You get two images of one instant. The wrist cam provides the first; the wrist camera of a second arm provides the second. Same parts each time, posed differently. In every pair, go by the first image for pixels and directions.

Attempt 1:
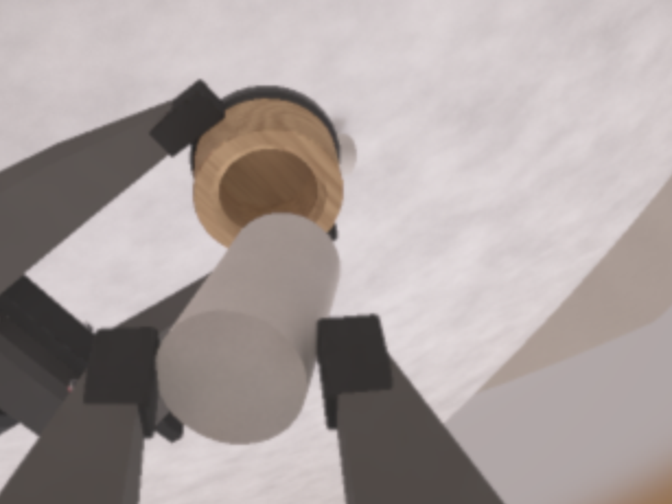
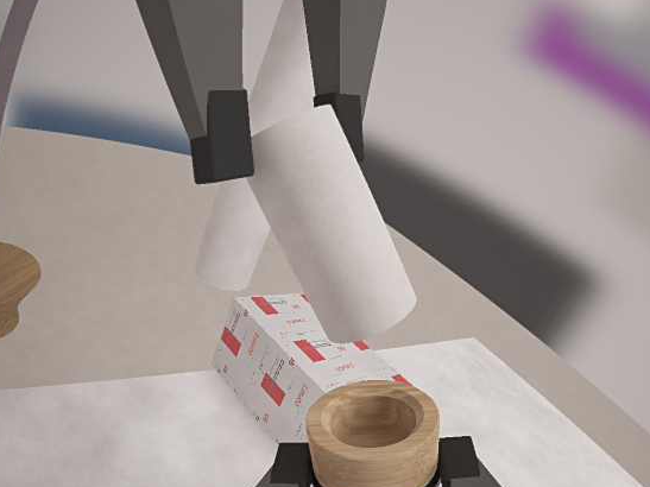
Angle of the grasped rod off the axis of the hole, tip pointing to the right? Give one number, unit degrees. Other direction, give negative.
+12
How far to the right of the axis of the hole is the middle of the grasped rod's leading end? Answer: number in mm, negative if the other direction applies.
+2.0
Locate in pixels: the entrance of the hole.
x=268, y=197
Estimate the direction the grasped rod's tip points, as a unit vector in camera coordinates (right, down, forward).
[0.25, -0.17, 0.95]

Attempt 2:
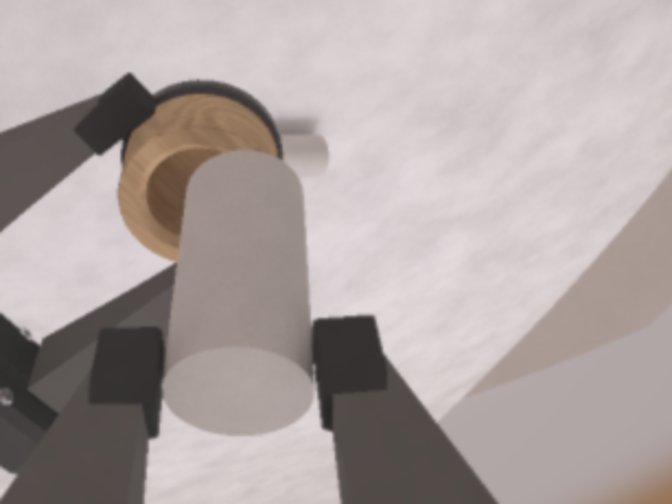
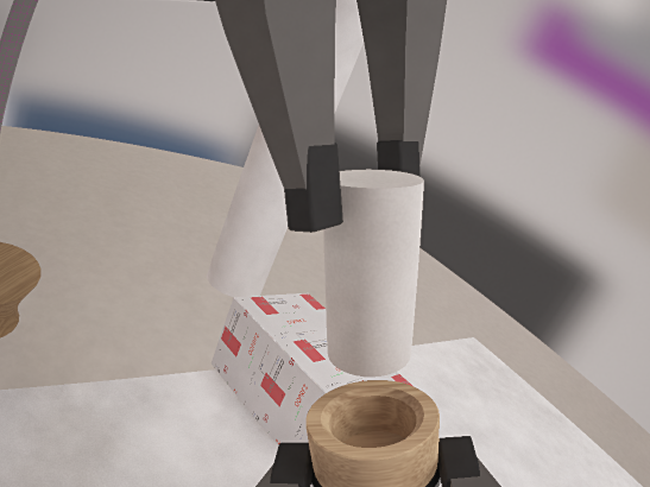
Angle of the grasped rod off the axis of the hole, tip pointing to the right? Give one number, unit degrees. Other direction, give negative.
+2
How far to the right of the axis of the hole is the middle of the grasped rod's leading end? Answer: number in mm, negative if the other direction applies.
+9.7
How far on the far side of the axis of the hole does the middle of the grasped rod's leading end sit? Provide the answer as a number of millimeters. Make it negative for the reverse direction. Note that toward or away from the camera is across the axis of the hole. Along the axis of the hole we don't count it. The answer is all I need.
-8.7
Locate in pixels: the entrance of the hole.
x=199, y=200
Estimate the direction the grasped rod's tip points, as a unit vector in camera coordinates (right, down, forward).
[0.05, -0.54, 0.84]

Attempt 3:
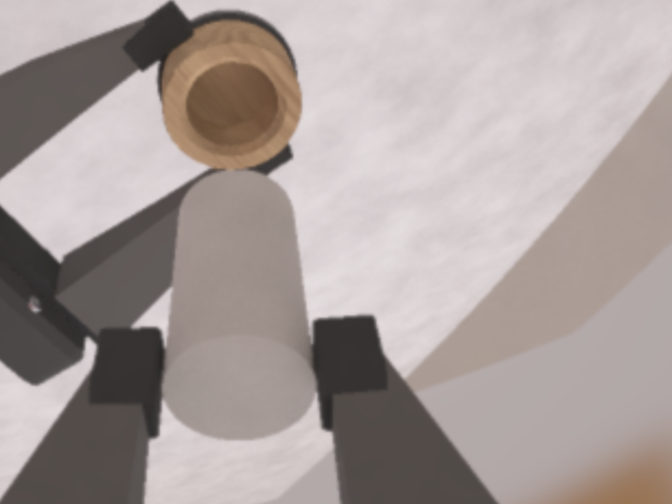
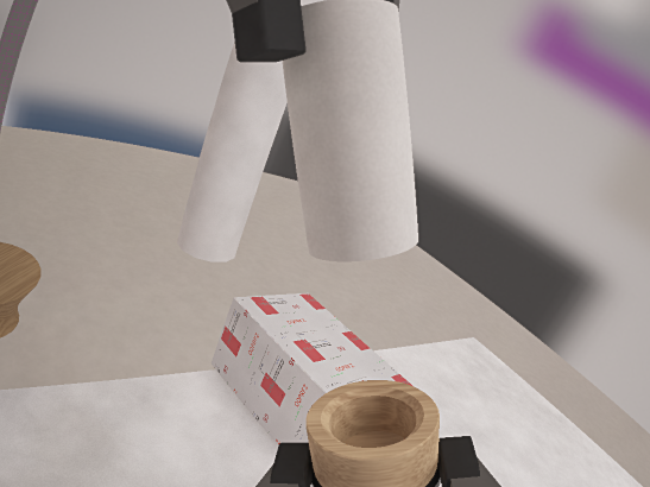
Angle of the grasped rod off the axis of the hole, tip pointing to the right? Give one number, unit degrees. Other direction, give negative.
+4
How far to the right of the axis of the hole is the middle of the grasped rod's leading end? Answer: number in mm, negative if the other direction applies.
-3.5
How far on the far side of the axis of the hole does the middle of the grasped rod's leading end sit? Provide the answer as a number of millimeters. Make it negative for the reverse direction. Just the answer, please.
+2.6
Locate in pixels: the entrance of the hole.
x=232, y=108
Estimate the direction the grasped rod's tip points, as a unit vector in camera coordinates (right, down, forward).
[0.02, -0.43, 0.90]

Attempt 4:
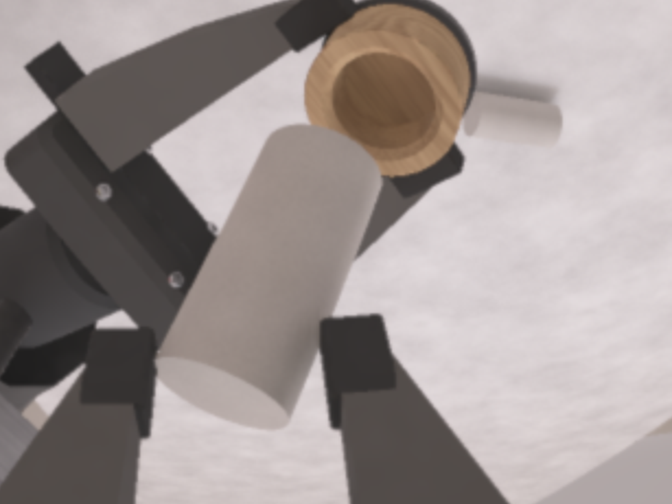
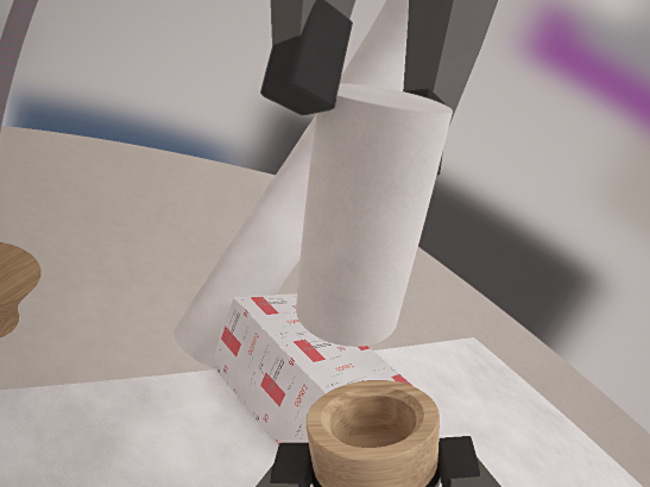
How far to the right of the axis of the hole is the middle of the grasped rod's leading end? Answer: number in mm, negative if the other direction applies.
-5.1
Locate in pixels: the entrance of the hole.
x=381, y=106
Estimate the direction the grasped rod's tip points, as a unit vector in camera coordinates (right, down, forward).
[0.40, -0.70, 0.59]

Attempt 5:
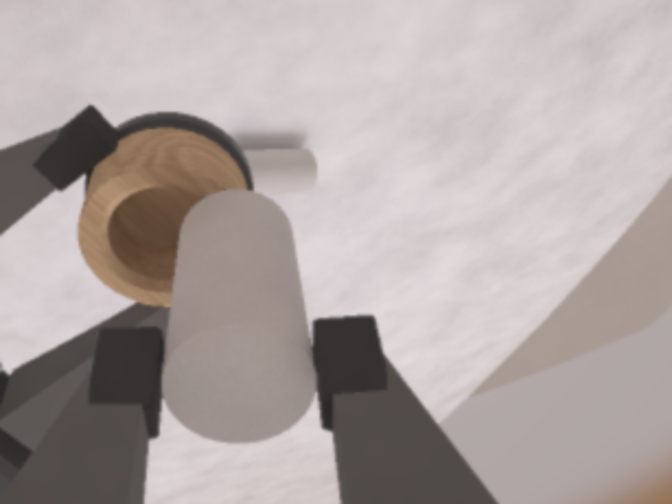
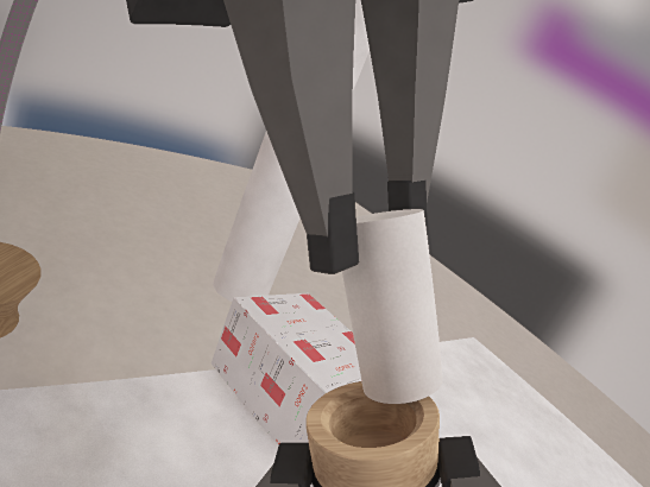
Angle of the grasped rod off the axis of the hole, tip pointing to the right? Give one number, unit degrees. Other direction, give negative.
+1
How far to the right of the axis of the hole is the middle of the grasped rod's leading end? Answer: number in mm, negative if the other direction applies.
+15.6
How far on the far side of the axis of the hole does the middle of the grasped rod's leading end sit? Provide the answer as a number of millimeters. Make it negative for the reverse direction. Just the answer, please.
-2.1
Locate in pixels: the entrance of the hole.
x=162, y=240
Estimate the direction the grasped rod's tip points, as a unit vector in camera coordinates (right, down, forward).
[0.02, -0.31, 0.95]

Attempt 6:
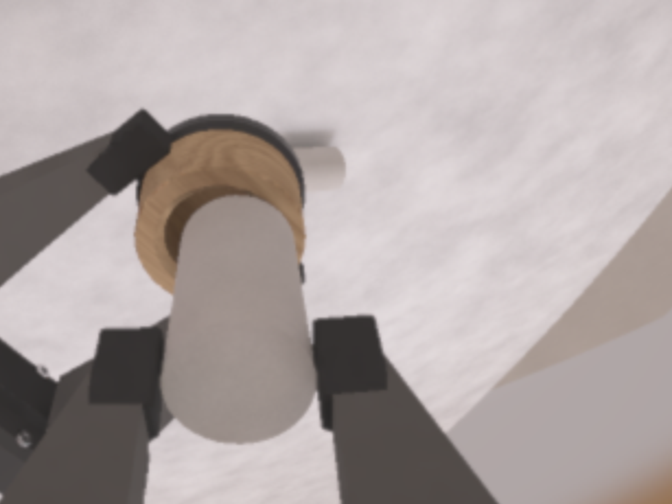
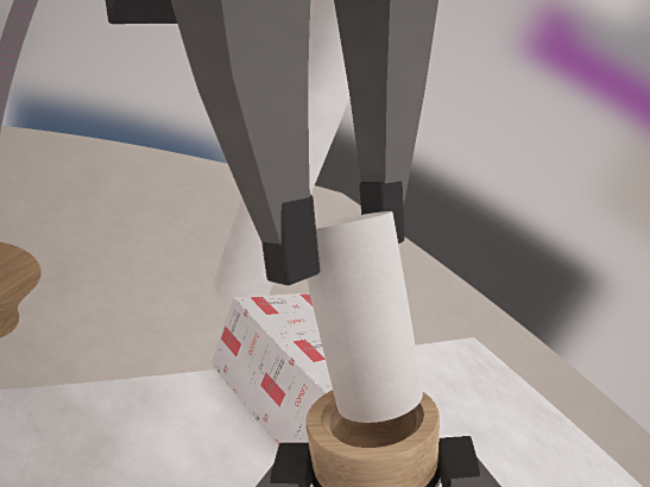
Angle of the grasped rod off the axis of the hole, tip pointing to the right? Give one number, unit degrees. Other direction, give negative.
0
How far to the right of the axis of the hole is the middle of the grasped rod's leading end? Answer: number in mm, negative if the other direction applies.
+3.8
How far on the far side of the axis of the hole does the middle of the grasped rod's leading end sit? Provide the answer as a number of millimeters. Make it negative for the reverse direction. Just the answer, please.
-0.4
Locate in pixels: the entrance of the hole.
x=219, y=242
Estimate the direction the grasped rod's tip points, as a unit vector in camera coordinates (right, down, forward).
[0.02, -0.27, 0.96]
